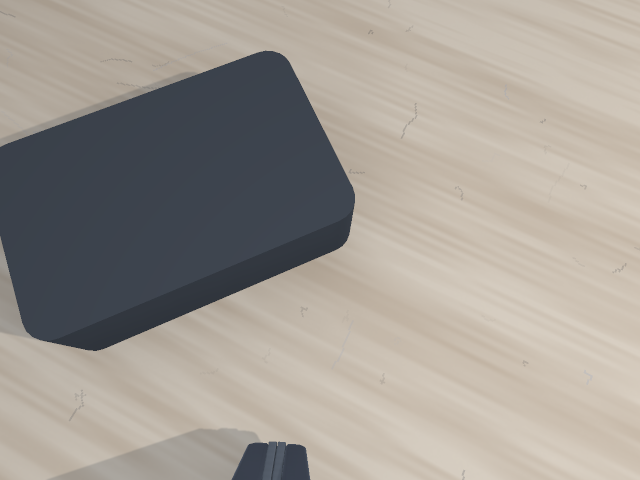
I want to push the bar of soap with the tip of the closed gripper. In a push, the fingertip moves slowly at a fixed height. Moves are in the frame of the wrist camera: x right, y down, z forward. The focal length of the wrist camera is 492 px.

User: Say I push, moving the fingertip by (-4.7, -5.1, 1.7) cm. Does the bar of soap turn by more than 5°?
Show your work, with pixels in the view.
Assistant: The push goes from (277, 455) to (110, 243).
In the view, it goes mostly up.
The center of mass is at (181, 200). Projected to the push's height, it's at (183, 204).
The push's line passes left of the center of mass.
Pushing up, left of the center of mass, turns it clockwise.
Answer: Yes
